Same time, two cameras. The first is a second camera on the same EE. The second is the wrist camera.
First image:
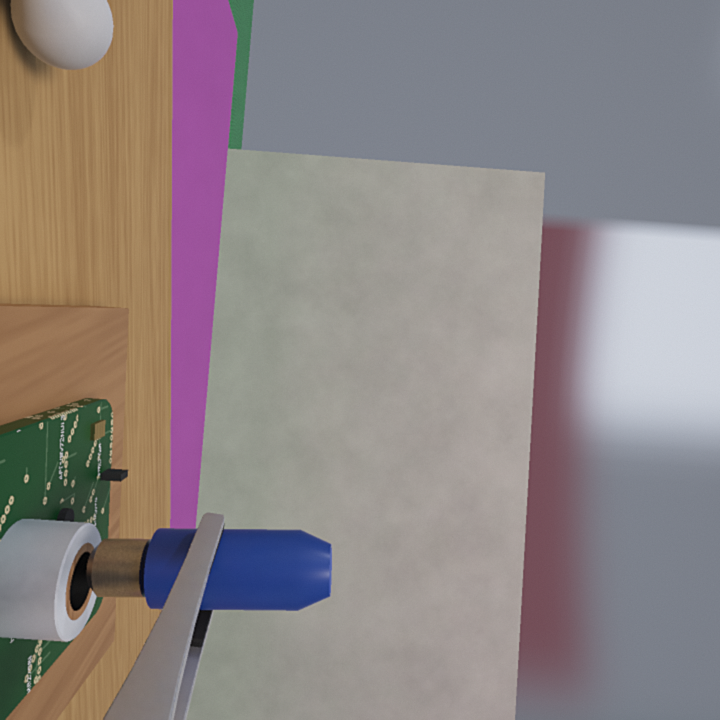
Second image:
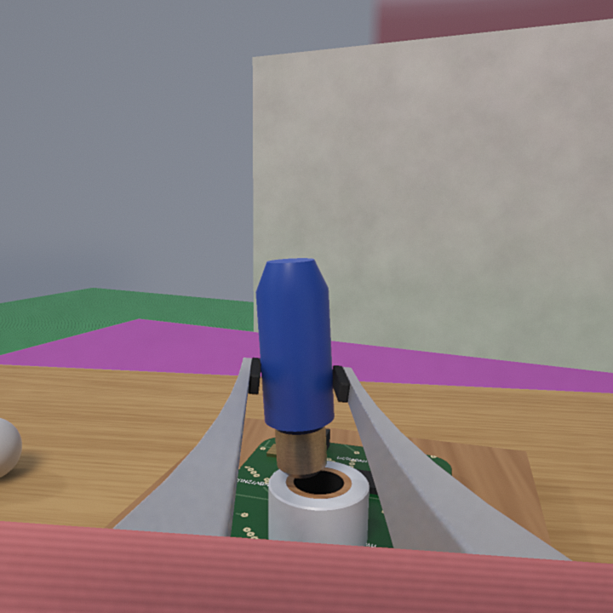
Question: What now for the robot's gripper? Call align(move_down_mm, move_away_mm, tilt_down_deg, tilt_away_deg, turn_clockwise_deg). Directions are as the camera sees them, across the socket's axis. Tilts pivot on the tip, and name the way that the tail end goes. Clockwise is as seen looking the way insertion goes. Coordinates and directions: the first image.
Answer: align(3.1, 2.8, 3, 2, 0)
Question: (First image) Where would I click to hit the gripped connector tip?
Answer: (94, 567)
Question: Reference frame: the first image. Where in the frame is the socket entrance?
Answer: (81, 580)
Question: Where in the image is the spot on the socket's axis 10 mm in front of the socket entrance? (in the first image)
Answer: (125, 583)
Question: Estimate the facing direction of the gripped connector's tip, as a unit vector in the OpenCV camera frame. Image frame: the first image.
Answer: [-1.00, -0.01, 0.01]
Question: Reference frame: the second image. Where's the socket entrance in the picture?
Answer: (318, 482)
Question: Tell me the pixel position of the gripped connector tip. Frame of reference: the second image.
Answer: (302, 469)
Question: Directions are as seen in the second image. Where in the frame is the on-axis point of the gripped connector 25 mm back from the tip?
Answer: (297, 375)
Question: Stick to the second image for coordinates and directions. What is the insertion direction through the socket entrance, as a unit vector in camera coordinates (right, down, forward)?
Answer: [-0.01, 0.98, 0.19]
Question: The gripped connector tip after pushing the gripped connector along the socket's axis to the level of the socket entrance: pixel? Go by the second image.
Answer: (302, 482)
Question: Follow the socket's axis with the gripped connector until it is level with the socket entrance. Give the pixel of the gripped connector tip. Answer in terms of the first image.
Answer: (79, 566)
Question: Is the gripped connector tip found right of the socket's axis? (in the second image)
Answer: No
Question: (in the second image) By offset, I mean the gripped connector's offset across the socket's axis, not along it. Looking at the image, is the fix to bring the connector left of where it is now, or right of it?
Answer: The fix is to bring it right.
